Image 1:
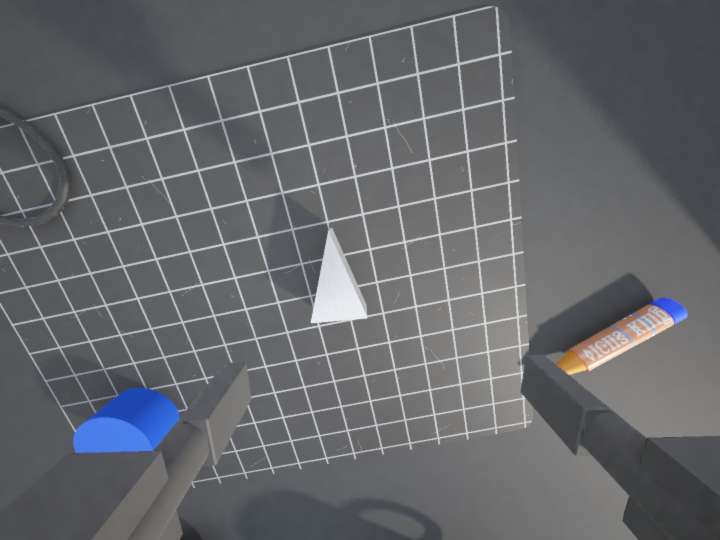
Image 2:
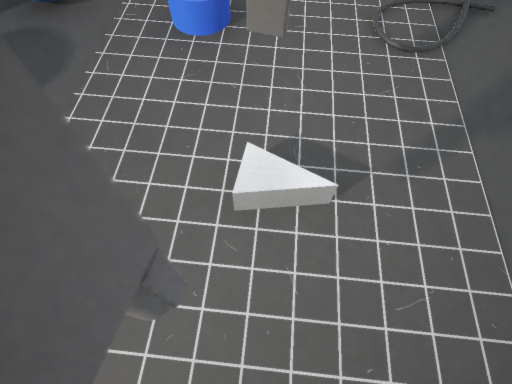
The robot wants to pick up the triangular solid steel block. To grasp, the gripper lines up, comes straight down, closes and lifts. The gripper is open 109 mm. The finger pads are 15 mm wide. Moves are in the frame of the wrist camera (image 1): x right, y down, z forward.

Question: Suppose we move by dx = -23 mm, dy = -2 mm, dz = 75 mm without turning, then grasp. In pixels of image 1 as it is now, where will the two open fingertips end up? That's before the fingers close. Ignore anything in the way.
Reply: [261, 332] and [421, 328]

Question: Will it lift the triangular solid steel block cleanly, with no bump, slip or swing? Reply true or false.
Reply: false
